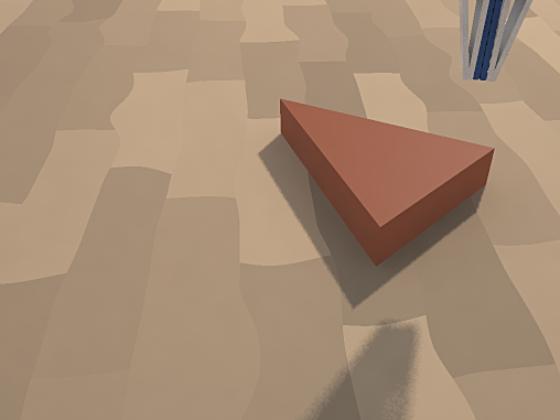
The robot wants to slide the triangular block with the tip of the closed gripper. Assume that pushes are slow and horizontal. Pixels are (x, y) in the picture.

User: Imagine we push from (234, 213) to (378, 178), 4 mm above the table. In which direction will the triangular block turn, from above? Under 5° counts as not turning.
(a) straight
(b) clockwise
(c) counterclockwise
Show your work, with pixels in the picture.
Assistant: In the picture, it goes mostly right.
The center of mass is at (378, 170). Projected to the push's height, it's at (378, 179).
The push's line passes through the center of mass.
Pushing right, through the center of mass, slides it with almost no turn.
Answer: a
